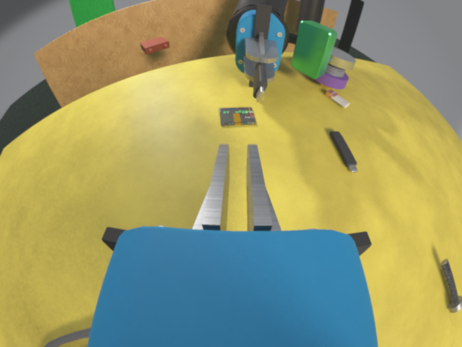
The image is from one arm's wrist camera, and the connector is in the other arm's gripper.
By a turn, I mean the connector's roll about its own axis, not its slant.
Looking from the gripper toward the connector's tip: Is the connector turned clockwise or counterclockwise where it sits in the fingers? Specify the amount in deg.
14.7° counterclockwise
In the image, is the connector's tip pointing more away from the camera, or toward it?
toward
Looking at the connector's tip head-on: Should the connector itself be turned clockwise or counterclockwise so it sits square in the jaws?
counterclockwise
